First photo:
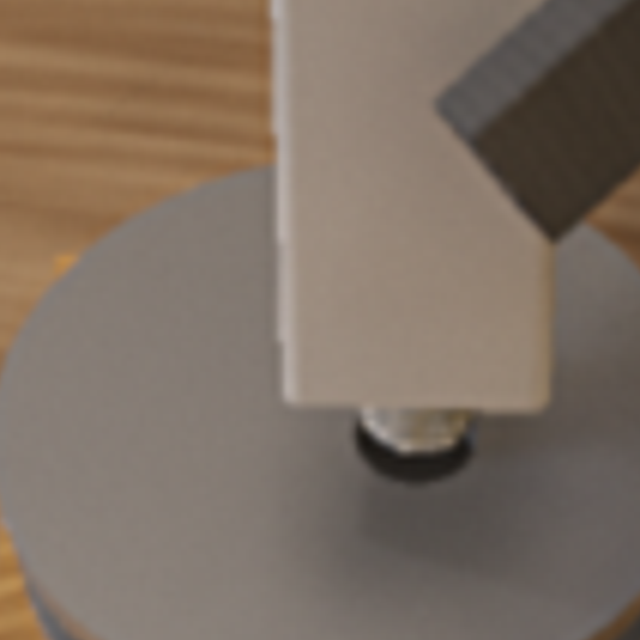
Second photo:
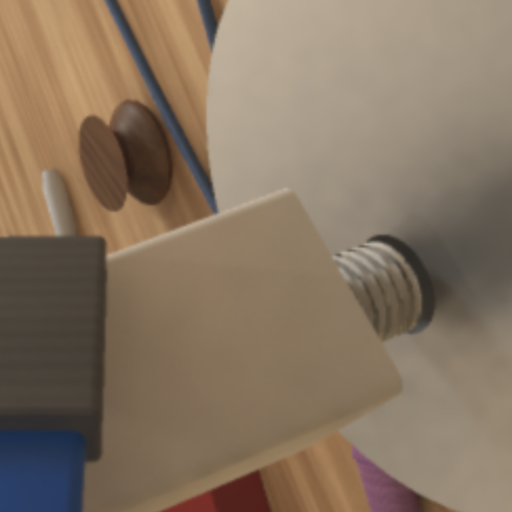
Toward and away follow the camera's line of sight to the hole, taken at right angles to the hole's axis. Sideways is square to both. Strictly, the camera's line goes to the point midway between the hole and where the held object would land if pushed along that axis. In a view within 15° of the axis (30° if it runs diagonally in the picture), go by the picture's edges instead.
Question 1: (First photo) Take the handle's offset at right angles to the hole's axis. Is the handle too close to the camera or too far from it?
Too far
